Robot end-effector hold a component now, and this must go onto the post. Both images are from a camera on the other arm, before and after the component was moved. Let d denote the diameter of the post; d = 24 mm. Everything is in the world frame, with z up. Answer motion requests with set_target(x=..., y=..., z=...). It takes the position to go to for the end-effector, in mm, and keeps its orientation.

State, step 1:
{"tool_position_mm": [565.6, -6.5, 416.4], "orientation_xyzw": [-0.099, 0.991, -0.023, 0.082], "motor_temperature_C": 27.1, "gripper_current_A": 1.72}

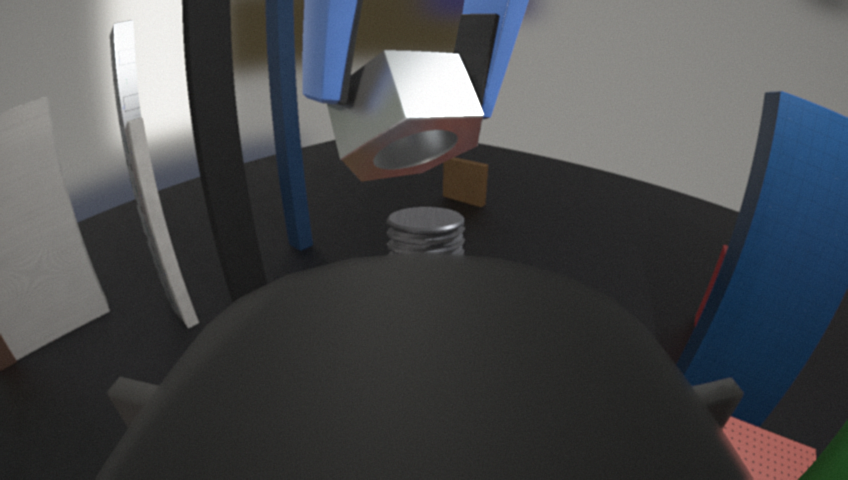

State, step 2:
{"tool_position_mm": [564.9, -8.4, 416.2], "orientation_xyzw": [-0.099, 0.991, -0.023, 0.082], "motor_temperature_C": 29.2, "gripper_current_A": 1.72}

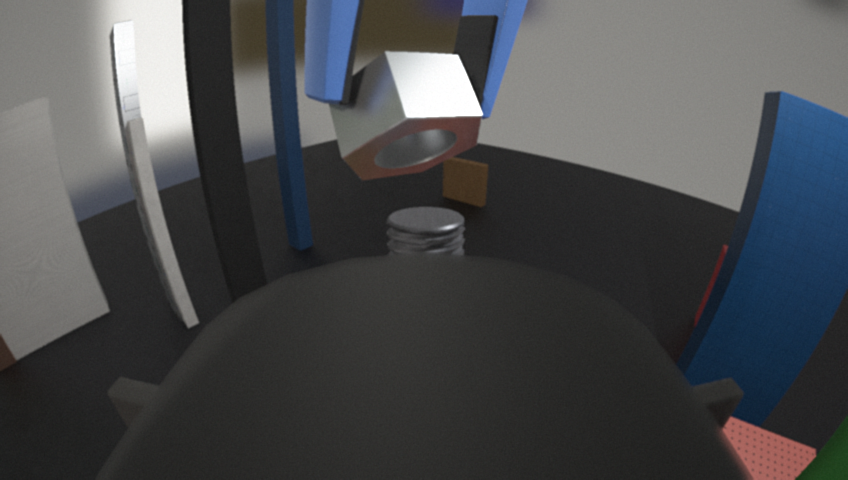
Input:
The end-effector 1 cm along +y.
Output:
set_target(x=564.9, y=1.6, z=416.2)
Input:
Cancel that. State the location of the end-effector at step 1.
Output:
[565.6, -6.5, 416.4]
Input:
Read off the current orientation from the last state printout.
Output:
[-0.099, 0.991, -0.023, 0.082]
